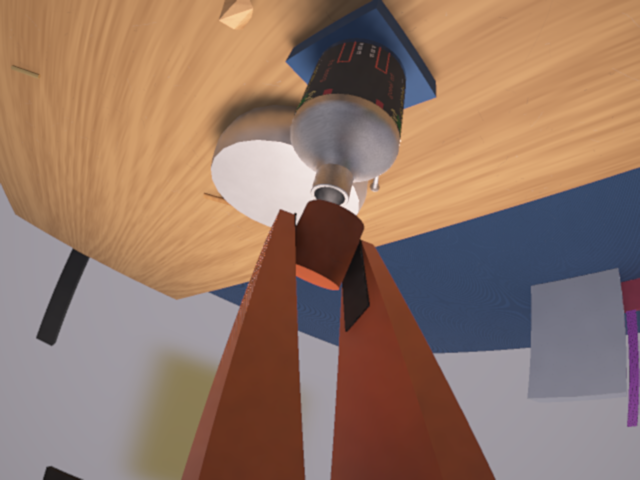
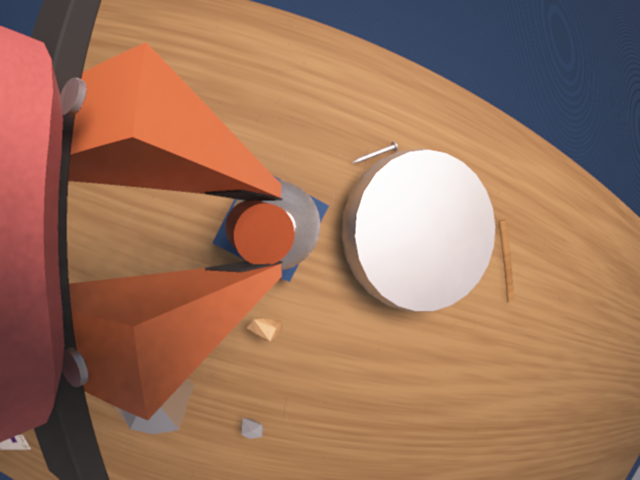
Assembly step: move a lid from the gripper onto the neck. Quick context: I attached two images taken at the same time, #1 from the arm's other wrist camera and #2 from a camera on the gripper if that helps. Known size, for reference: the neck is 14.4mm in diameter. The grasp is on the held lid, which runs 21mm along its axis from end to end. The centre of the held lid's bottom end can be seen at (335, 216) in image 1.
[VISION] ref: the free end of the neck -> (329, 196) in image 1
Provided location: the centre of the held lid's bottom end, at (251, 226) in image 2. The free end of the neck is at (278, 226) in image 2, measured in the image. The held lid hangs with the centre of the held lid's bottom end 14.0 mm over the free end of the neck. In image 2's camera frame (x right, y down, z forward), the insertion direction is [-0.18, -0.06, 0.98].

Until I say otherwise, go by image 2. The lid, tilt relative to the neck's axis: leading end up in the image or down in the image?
Up
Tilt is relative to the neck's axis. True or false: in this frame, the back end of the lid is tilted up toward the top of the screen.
False
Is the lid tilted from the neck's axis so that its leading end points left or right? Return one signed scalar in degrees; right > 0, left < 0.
-12.6
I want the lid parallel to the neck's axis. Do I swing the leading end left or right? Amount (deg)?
Right, 12.6°
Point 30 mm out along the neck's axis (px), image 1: (310, 271)
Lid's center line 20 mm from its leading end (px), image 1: (309, 272)
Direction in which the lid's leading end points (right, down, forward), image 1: [0.40, -0.87, 0.28]
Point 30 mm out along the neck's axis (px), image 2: (284, 228)
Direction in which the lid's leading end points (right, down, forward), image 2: [-0.39, -0.17, 0.90]
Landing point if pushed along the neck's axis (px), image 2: (251, 225)
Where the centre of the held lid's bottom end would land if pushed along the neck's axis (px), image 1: (343, 182)
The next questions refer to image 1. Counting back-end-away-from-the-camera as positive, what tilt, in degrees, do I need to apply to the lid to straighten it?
-10.3 degrees
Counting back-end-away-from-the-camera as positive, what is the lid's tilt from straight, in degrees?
10.3 degrees
